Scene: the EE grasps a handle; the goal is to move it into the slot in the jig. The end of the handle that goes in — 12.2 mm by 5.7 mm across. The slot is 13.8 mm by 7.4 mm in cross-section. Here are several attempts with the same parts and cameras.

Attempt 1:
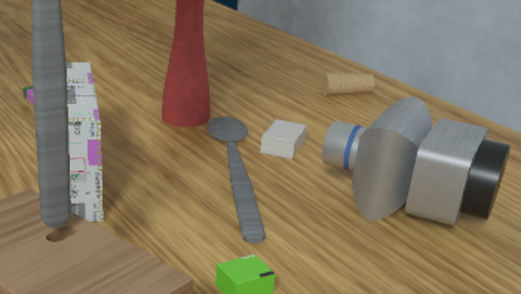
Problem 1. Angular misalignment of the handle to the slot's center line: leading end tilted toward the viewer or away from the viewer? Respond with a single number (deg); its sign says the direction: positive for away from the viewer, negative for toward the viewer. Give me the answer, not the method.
2

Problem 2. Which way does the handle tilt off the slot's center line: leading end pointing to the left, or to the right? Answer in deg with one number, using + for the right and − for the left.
-1
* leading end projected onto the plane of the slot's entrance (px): (57, 233)
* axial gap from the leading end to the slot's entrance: 4.5 mm

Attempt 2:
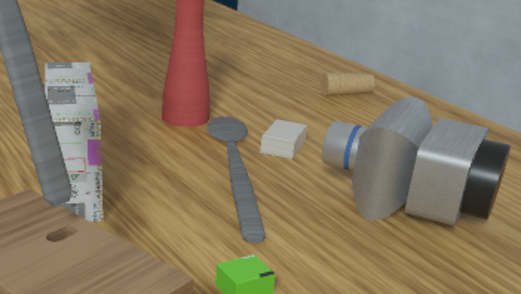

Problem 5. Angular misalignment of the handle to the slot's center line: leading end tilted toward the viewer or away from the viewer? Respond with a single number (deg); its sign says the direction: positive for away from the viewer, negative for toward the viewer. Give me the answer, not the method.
-15

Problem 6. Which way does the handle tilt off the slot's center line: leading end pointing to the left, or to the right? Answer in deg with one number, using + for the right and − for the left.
12
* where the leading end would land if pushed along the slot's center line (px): (62, 234)
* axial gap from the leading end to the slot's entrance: 14.1 mm

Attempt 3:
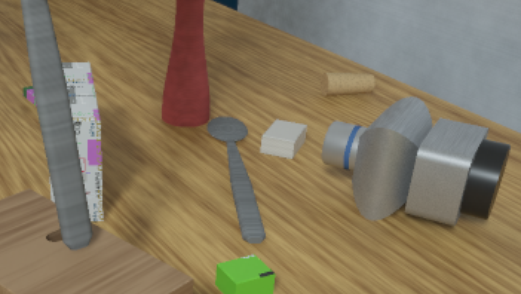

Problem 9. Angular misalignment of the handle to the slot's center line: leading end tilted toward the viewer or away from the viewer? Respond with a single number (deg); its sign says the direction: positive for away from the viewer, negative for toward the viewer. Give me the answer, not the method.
-8

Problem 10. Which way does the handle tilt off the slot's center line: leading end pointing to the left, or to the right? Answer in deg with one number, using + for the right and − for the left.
7
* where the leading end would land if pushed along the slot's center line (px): (79, 248)
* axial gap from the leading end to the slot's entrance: 0.6 mm

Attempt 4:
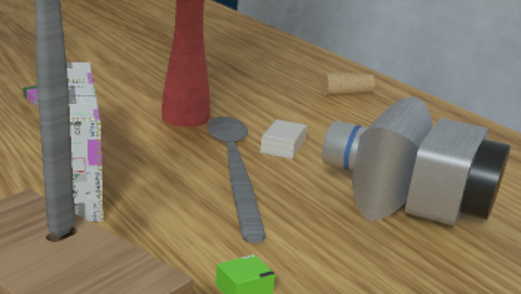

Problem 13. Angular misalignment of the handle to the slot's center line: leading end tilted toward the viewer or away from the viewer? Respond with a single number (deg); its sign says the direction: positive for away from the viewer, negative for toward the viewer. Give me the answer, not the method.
0

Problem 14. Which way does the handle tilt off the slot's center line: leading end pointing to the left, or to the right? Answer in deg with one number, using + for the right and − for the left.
0
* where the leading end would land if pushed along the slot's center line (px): (61, 234)
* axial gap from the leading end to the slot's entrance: 0.5 mm

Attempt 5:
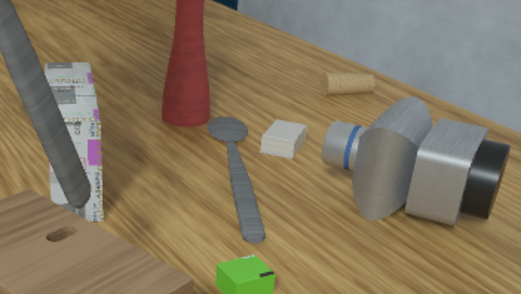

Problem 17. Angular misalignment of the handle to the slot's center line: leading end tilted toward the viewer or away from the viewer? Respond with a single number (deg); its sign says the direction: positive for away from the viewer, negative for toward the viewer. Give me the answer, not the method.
12

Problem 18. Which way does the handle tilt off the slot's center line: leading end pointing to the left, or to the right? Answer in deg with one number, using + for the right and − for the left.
16
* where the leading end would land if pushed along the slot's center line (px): (84, 238)
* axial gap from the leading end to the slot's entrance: 16.4 mm

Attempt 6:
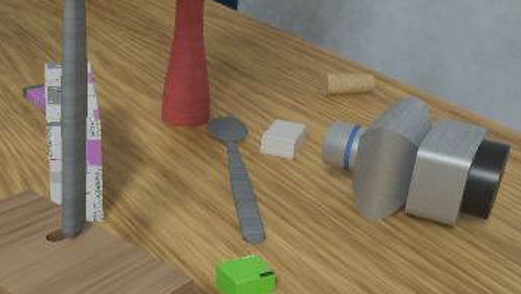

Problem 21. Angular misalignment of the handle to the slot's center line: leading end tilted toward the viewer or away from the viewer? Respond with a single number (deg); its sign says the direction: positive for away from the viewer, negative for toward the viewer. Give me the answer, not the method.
-3

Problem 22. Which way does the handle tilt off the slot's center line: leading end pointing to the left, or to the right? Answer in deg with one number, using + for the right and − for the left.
-3
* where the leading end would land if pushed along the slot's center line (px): (73, 237)
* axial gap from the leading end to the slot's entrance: 1.2 mm

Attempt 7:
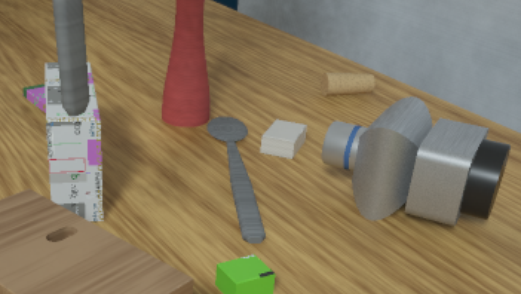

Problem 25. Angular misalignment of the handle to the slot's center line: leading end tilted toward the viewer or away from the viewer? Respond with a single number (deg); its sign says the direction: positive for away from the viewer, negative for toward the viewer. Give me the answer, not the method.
-1

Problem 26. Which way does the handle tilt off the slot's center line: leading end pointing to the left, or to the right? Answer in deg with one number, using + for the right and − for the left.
2
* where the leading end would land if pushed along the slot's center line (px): (81, 225)
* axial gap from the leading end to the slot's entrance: 48.3 mm

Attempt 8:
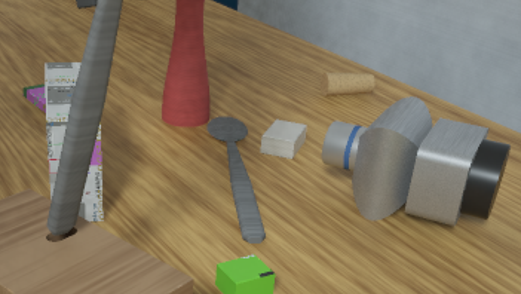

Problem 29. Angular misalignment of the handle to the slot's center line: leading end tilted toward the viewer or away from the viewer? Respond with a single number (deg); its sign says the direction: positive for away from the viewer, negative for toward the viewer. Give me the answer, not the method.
14

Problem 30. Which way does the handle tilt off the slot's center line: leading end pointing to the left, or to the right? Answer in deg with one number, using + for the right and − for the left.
-11
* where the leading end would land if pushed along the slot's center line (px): (60, 237)
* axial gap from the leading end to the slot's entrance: 2.8 mm
